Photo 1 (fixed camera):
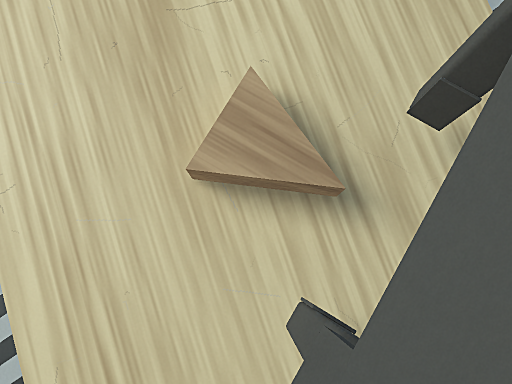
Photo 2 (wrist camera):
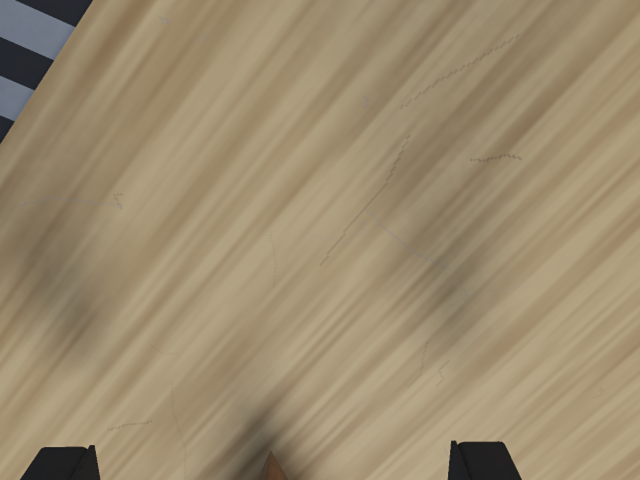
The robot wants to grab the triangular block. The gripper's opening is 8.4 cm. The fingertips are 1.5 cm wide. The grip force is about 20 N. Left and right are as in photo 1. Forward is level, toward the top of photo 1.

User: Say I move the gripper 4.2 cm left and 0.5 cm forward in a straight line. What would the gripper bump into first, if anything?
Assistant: Nothing
